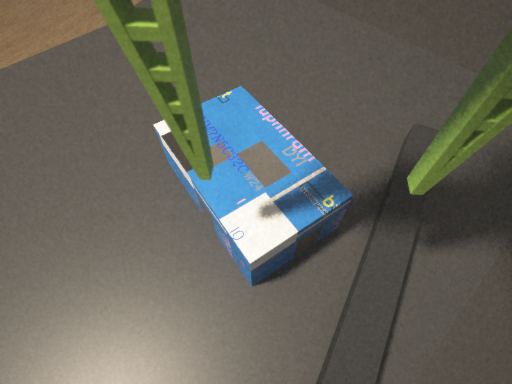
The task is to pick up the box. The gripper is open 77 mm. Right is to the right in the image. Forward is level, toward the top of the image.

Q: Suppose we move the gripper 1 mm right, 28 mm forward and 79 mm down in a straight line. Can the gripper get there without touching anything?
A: No.
